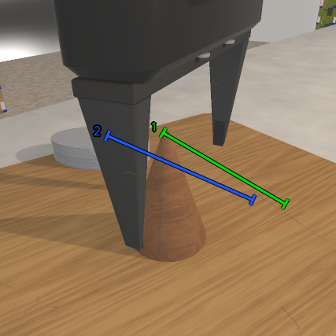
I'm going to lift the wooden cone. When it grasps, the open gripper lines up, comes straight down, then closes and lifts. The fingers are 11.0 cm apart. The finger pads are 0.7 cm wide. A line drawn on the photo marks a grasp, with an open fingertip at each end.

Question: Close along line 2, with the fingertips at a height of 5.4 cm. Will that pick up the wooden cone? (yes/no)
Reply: yes
